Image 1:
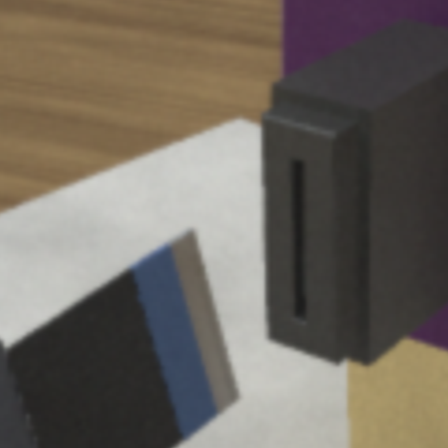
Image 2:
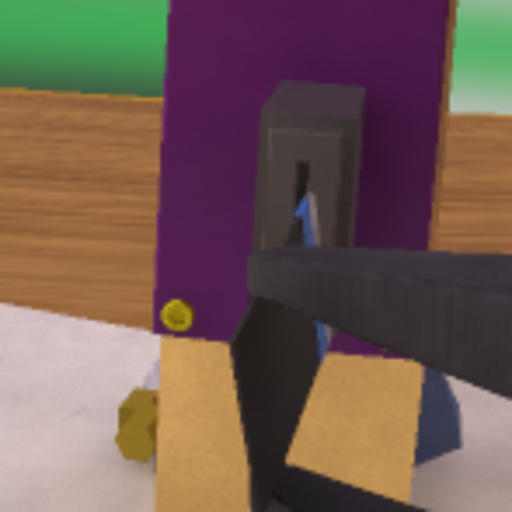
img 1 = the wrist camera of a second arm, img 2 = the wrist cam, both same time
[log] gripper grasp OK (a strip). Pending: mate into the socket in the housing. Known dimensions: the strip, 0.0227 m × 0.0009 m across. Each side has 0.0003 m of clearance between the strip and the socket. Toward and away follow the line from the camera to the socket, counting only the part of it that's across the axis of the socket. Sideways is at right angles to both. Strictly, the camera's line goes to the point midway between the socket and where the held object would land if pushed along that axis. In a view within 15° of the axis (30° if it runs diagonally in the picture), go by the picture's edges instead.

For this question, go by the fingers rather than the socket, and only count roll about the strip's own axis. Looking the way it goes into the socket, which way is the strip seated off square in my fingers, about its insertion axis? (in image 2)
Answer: Counterclockwise
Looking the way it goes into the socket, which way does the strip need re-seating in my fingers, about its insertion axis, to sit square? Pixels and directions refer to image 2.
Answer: Clockwise
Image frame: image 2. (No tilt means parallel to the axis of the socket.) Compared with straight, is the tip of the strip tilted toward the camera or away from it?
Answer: The tip is tilted 7° toward the camera.
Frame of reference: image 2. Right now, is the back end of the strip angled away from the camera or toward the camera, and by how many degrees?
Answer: Away from the camera, 7 degrees
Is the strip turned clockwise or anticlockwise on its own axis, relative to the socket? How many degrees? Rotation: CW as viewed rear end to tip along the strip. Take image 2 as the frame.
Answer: 10° anticlockwise
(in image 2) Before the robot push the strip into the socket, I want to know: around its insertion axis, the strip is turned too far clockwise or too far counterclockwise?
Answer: Too far counterclockwise
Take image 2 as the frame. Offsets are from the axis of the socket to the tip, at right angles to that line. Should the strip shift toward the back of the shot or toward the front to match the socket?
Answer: Toward the back
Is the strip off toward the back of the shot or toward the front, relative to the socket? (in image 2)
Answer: Toward the front
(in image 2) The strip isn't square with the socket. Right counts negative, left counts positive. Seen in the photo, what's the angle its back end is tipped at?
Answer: 3°
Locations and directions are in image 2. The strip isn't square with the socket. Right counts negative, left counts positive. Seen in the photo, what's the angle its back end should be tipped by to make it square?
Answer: -3°
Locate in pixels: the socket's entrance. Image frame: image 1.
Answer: (298, 243)
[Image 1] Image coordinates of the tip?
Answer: (215, 315)
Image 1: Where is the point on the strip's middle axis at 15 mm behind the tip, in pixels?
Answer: (125, 379)
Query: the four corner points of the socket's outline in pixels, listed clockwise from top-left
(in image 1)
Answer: (291, 160), (302, 163), (304, 322), (294, 319)
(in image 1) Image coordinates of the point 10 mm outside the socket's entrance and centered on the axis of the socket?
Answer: (251, 273)
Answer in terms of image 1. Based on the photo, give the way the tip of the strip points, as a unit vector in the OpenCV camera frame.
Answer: [0.52, -0.42, 0.75]
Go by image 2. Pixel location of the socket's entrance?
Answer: (298, 232)
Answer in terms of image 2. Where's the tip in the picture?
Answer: (320, 264)
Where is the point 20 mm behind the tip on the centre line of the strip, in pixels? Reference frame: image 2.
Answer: (295, 323)
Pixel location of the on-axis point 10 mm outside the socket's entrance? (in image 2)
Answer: (292, 249)
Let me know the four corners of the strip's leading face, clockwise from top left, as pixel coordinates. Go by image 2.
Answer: (307, 191), (313, 191), (332, 335), (325, 335)
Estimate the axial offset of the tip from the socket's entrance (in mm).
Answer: 24.0
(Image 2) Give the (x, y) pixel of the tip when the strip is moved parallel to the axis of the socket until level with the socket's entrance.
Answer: (331, 221)
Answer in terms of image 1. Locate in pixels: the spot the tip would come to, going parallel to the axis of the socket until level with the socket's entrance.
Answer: (330, 238)
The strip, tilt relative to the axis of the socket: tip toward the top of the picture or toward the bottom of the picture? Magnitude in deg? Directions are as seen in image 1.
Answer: 1° up
